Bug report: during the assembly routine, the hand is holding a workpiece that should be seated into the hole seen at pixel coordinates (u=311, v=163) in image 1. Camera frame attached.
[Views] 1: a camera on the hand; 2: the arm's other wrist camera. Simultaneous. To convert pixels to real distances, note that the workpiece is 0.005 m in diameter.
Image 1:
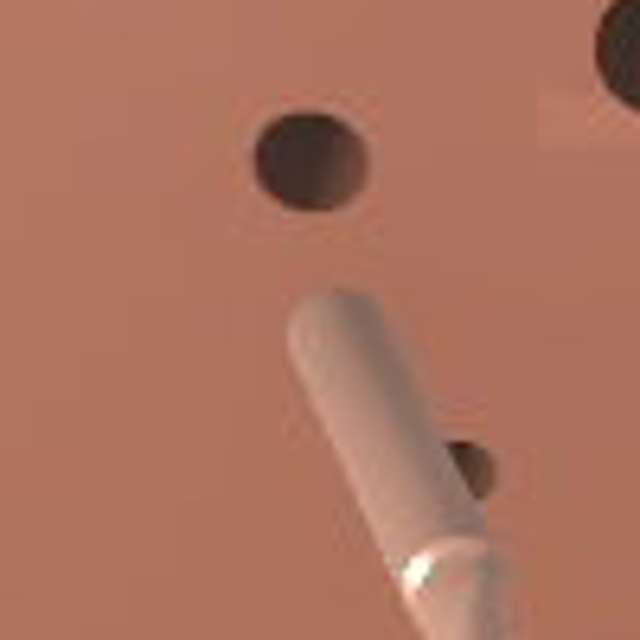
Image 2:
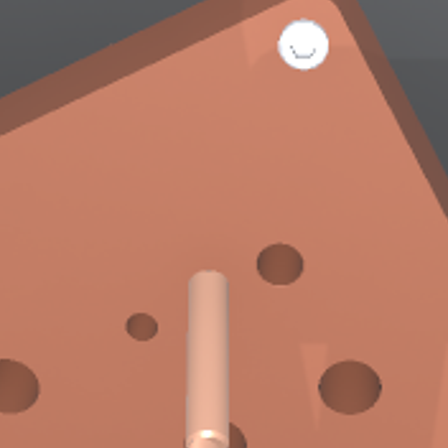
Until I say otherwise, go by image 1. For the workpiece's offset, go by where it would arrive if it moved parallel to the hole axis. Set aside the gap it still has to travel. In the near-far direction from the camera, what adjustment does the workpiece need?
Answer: Move it nearer the camera.

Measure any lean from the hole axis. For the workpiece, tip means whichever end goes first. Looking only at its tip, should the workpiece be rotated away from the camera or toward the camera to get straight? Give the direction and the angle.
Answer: Toward the camera, 8°

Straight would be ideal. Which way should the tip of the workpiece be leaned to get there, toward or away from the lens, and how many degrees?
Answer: Toward the lens, 8°

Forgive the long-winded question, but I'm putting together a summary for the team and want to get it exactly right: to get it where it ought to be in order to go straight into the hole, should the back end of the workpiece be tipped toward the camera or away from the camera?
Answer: Away

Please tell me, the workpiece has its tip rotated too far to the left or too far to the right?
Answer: Too far to the left.

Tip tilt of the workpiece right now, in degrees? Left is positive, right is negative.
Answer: +20°

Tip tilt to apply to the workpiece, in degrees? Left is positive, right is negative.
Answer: -20°

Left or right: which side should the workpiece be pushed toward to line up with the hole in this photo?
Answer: left

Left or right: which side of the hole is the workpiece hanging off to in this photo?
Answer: right
